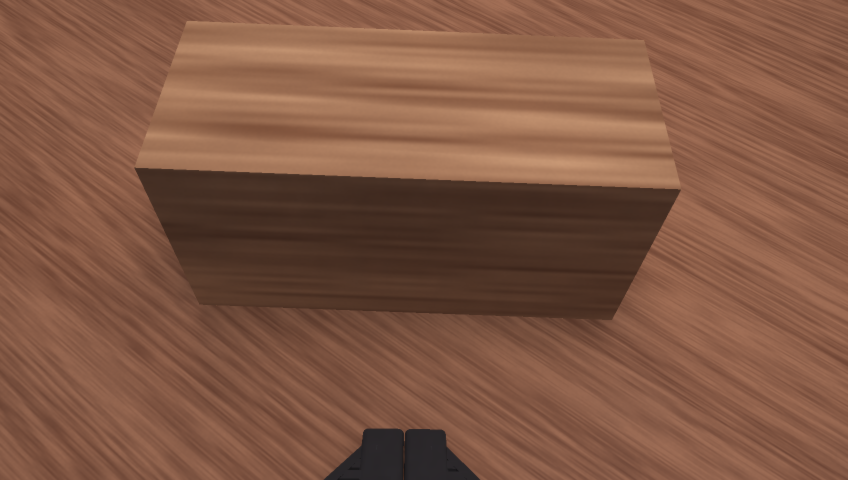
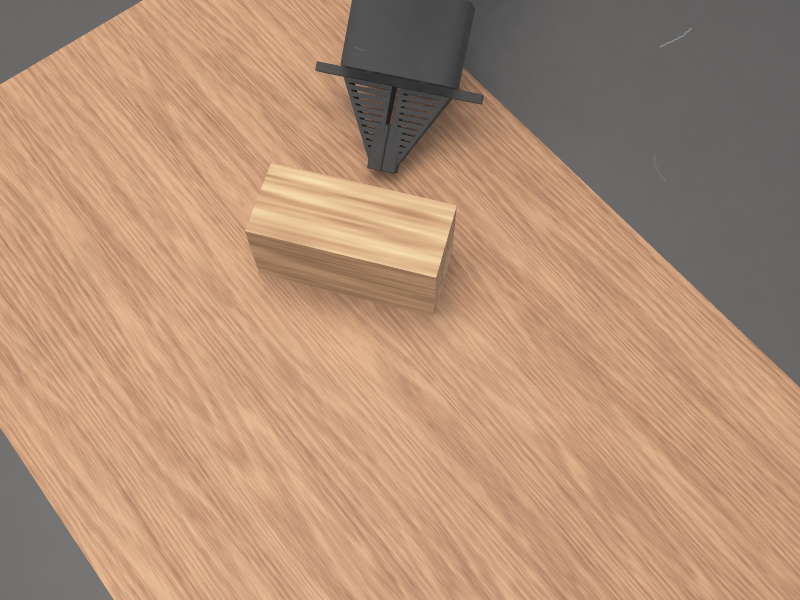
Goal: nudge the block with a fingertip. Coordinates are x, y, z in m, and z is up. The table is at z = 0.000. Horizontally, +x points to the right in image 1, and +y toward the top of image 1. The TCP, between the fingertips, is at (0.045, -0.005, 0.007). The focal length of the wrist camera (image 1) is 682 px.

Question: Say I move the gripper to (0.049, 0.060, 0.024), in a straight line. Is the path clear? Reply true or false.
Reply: false

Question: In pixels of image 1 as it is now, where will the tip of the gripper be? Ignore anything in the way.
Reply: (422, 184)
